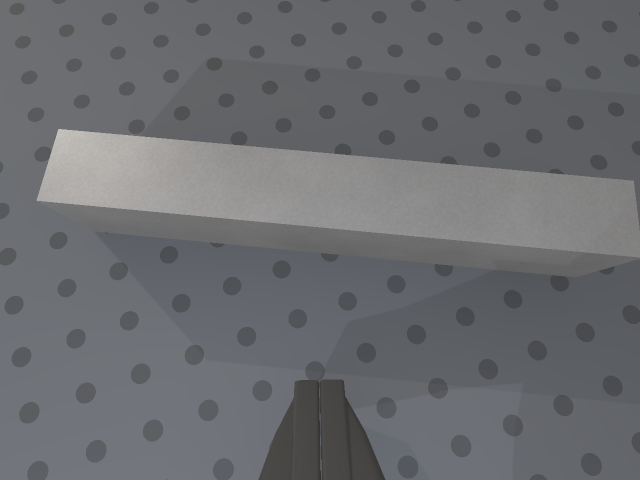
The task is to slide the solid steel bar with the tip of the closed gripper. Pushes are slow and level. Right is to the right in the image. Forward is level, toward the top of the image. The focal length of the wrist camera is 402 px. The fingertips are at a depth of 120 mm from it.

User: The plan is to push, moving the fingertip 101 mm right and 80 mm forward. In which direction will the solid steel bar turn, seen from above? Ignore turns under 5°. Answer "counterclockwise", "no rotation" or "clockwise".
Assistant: counterclockwise

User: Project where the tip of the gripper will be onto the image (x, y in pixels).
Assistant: (606, 155)

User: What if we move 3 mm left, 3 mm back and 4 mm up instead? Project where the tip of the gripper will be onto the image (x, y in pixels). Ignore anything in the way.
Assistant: (310, 411)

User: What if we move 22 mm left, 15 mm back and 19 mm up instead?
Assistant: (229, 474)
